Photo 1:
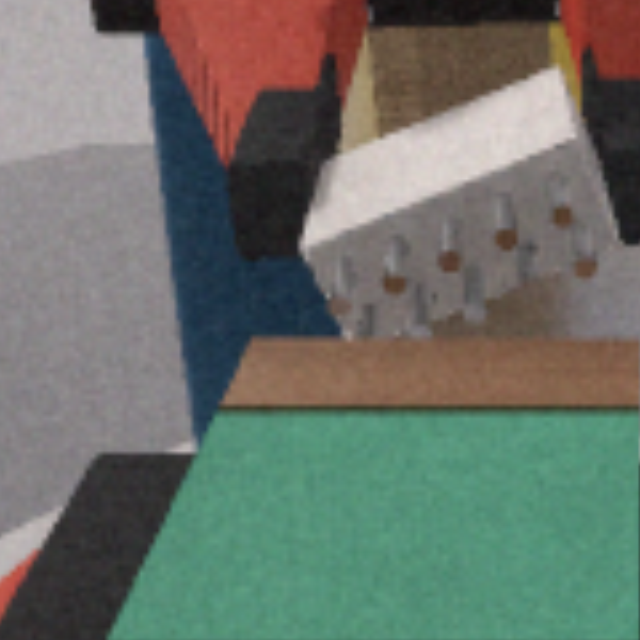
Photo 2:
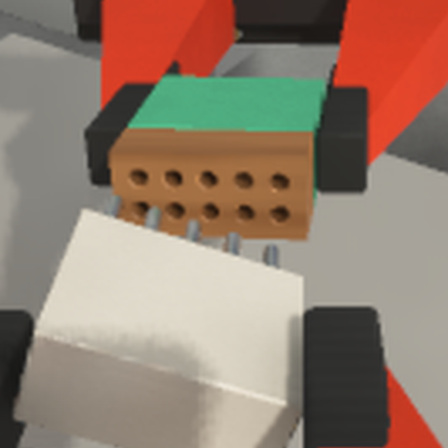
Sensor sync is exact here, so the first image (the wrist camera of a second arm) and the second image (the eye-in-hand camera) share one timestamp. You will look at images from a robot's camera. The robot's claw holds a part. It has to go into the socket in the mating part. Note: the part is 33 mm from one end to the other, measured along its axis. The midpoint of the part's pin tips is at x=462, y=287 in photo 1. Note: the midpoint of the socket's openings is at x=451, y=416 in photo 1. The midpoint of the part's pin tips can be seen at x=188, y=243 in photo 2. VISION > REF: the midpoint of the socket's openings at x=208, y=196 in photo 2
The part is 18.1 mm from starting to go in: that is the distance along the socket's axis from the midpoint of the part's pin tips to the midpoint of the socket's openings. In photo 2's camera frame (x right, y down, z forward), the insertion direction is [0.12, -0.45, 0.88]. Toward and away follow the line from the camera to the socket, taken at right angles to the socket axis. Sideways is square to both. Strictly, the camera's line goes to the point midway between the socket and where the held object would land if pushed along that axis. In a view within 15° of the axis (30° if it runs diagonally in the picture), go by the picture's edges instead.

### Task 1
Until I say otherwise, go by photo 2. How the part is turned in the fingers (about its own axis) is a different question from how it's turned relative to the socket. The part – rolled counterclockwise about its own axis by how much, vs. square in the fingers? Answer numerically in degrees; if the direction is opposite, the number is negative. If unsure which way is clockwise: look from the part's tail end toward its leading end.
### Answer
-21
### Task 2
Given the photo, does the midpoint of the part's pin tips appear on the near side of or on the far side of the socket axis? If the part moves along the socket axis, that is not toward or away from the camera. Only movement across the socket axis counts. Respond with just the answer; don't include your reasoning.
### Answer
near side
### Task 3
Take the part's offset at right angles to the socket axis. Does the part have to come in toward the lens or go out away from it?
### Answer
out
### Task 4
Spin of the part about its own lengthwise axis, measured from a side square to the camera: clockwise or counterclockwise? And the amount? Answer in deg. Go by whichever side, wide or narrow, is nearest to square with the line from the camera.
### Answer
clockwise, 8°
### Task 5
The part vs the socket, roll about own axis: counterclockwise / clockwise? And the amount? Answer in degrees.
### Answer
clockwise, 21°
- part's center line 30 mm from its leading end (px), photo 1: x=461, y=171
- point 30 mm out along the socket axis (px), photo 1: x=486, y=251
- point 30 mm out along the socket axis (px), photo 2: x=161, y=306
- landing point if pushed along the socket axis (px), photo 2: x=214, y=184
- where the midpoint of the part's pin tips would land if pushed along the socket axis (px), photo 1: x=437, y=393
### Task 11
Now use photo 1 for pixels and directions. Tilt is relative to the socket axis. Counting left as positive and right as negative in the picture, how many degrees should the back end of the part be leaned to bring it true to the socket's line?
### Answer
-5°
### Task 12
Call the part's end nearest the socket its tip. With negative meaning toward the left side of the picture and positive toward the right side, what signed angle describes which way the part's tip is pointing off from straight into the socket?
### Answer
+5°
